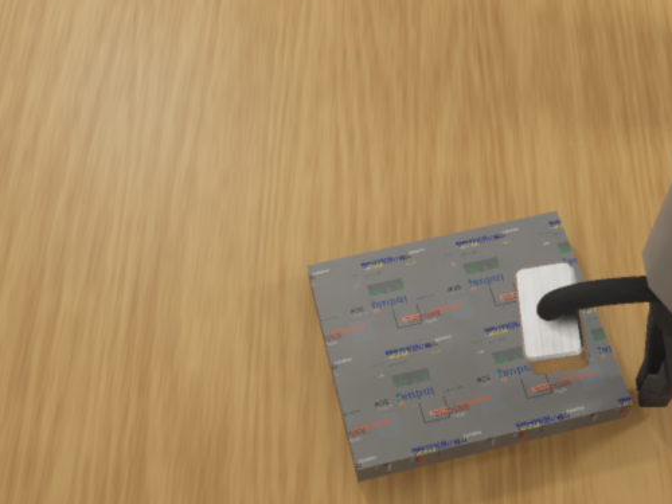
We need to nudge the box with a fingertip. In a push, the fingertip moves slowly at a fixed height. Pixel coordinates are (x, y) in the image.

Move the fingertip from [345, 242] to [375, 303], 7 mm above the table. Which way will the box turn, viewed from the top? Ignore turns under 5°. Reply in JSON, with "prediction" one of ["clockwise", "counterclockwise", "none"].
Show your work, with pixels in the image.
In the image, it goes mostly down.
The center of mass is at [462, 339].
The push's line passes left of the center of mass.
Pushing down, left of the center of mass, turns it counterclockwise.
Answer: {"prediction": "counterclockwise"}
